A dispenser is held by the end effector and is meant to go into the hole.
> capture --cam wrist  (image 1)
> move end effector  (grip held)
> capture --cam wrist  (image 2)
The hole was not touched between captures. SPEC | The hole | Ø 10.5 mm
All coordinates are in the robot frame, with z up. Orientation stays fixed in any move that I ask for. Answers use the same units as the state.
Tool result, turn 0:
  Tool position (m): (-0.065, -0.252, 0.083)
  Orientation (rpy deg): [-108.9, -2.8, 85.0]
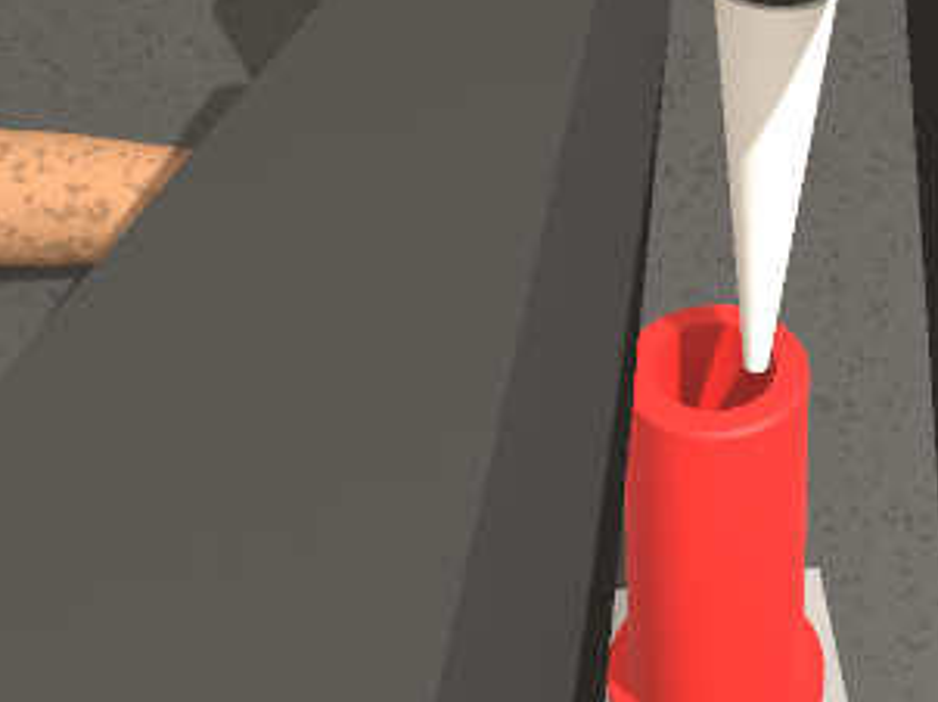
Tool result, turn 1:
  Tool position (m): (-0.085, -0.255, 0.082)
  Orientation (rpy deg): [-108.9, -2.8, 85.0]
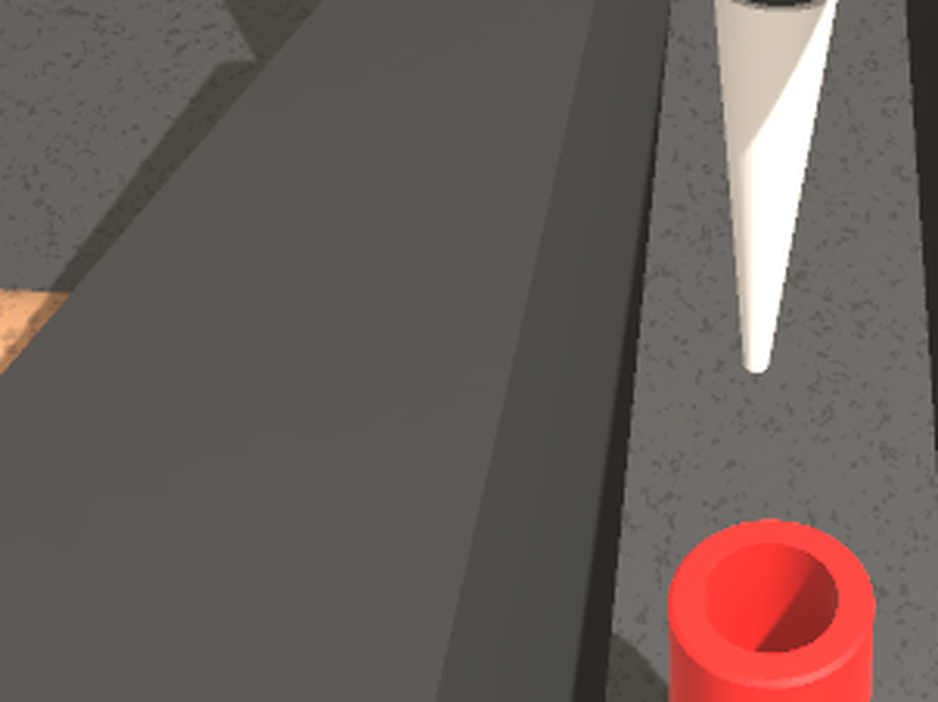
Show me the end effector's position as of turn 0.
(-0.065, -0.252, 0.083)
